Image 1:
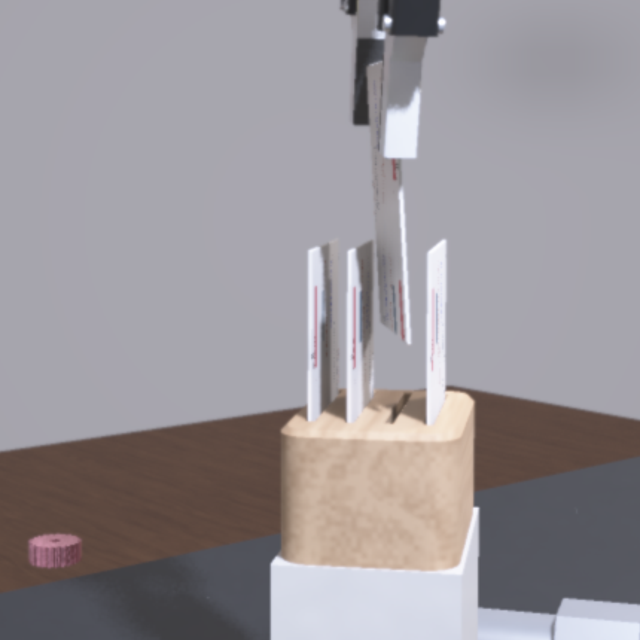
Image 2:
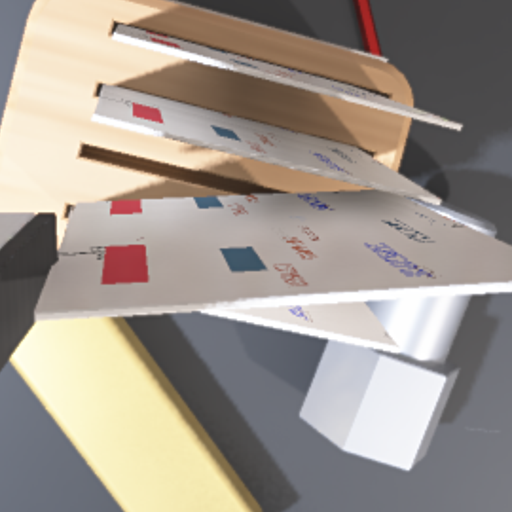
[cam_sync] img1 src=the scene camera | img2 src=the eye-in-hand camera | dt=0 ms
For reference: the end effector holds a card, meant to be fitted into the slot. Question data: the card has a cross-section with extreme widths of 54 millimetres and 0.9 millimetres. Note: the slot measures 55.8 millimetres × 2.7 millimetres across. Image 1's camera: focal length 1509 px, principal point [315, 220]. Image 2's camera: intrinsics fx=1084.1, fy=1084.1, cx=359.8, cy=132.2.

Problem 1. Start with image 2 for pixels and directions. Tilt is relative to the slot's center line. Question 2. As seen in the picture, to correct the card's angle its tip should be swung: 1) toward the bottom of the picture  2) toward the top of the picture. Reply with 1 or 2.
2
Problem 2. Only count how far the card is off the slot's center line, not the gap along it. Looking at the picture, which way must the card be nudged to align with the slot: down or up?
Down
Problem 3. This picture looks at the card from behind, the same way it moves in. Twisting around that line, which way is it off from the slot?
Counterclockwise.
